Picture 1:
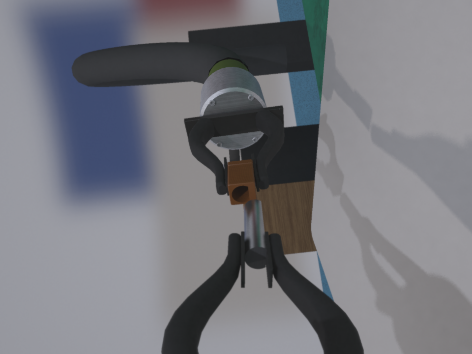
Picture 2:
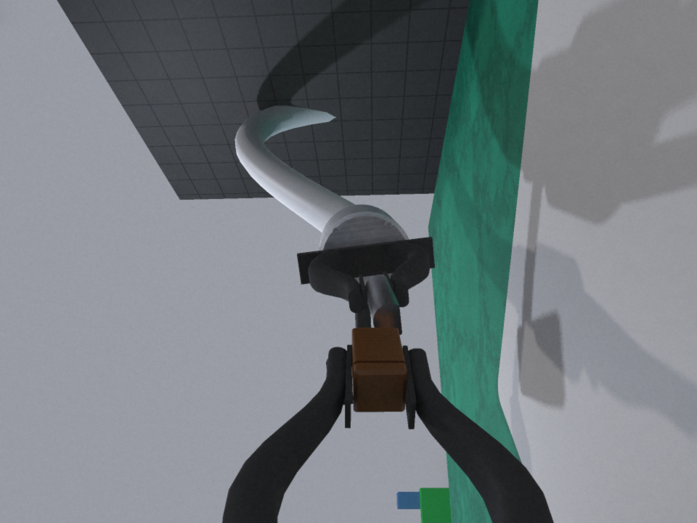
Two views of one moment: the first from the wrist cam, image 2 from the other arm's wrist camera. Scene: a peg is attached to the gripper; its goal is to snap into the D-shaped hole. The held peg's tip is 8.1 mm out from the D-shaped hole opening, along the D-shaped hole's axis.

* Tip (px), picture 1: (254, 209)
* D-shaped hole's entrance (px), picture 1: (242, 194)
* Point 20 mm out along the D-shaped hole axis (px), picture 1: (243, 215)
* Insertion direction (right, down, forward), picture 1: [-0.03, -0.60, 0.80]
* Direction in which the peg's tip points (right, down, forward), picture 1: [0.01, -0.41, 0.91]
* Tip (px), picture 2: (390, 320)
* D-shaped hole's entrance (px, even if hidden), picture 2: (374, 346)
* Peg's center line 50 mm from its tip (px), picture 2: (379, 289)
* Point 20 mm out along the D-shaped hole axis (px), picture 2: (371, 320)
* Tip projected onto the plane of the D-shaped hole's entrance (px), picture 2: (392, 331)
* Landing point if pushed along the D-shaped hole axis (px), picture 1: (253, 200)

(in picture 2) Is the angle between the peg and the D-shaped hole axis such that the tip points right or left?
Right

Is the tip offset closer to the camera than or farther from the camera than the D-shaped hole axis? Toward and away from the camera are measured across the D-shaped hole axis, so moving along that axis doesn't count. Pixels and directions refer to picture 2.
Closer

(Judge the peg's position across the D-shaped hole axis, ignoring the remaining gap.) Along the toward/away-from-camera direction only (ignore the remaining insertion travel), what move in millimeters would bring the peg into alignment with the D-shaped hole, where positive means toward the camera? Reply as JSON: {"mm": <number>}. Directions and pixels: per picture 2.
{"mm": -5.6}

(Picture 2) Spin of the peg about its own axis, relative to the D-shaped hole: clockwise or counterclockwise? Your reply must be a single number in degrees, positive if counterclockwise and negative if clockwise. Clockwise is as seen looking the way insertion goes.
-7

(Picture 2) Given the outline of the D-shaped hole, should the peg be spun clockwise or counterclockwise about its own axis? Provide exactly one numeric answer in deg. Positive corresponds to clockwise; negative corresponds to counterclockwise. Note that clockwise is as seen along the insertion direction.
-7

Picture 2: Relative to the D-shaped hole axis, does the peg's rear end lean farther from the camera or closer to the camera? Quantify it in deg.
Farther, 12 degrees

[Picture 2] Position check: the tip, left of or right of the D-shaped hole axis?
Right

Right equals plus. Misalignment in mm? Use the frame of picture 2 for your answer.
7.8 mm

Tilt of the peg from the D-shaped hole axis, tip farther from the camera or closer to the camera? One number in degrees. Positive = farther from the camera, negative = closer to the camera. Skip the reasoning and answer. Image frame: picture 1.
13

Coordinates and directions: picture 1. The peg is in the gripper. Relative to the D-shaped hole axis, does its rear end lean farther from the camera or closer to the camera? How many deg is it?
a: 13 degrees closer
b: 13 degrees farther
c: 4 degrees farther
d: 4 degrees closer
a

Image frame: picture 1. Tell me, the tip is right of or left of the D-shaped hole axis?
Right

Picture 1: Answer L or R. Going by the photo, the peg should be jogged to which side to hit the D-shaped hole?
L
